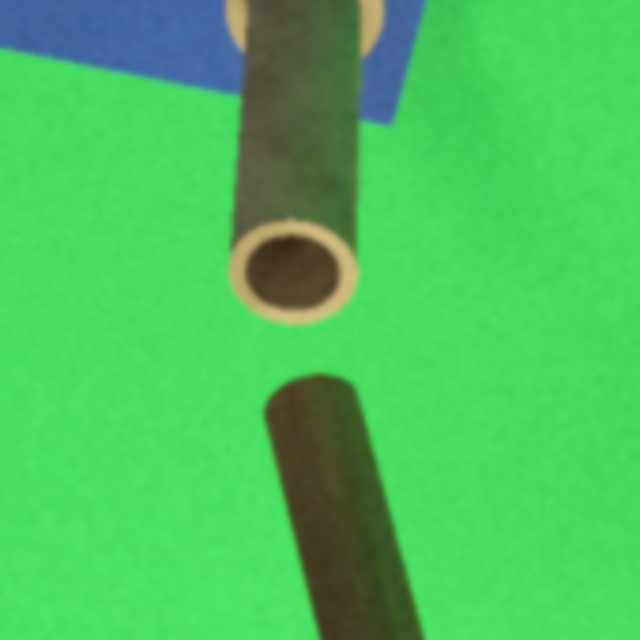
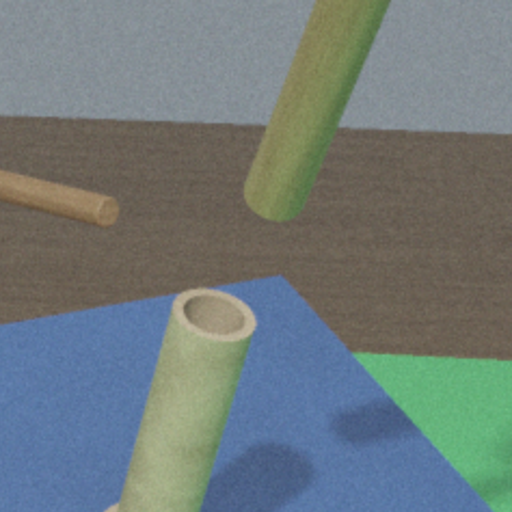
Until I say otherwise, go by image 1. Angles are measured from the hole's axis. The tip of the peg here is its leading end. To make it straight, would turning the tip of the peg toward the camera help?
No
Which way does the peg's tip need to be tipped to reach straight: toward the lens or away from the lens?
Away from the lens, by 11°.
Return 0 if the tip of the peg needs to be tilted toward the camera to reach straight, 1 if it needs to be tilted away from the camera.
1
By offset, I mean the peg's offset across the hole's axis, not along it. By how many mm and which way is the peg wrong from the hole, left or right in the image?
1.7 mm right
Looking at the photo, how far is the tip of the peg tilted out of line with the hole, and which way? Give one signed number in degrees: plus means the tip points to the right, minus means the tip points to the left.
-14°
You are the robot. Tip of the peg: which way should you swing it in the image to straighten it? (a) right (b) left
a
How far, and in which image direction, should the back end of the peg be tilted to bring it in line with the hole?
14° to the left
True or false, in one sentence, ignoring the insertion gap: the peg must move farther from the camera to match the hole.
True, it must move farther from the camera.
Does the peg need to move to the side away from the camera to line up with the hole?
Yes
